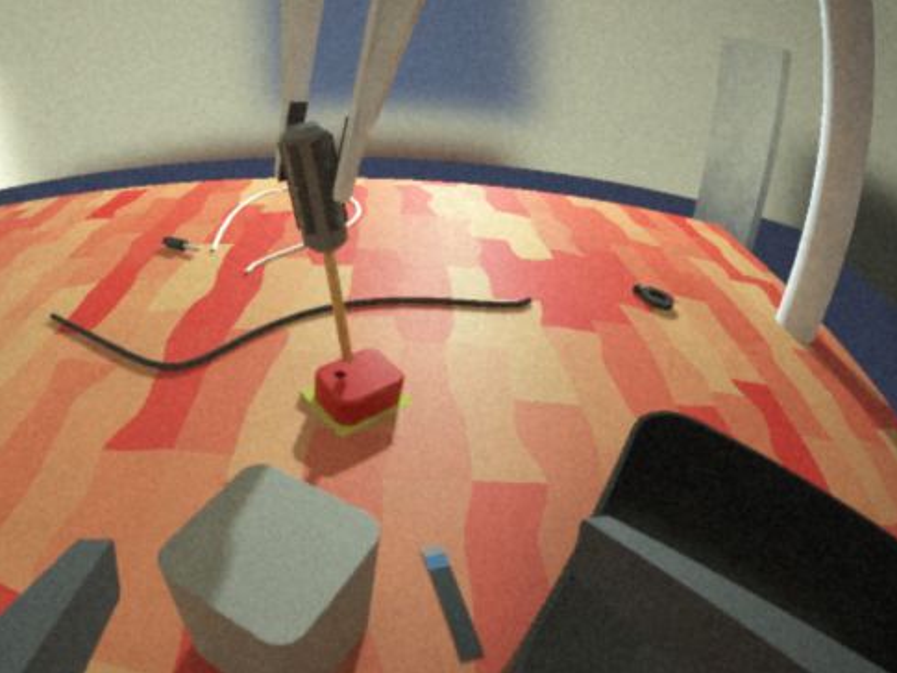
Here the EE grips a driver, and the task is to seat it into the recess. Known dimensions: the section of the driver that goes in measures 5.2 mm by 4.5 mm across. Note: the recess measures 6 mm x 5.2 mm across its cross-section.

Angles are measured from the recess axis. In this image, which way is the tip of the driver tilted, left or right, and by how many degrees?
Right, 12 degrees
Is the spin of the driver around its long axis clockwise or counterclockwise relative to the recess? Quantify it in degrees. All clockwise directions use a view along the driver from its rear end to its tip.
Can't tell exactly from this view: somewhere between 9 degrees counterclockwise and 68 degrees counterclockwise. I'd look again from closer, or from another side.
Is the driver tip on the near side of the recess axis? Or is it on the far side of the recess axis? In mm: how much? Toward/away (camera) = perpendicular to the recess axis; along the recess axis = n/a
Far side, 5 mm
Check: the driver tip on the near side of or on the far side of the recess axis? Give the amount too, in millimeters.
Far side, 5 mm
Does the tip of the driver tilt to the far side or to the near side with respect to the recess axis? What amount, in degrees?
Near side, 4 degrees
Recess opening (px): [339, 374]
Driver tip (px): [347, 361]
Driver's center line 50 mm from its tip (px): [330, 265]
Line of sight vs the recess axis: 48 degrees
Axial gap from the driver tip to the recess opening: 4 mm
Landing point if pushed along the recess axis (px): [347, 368]
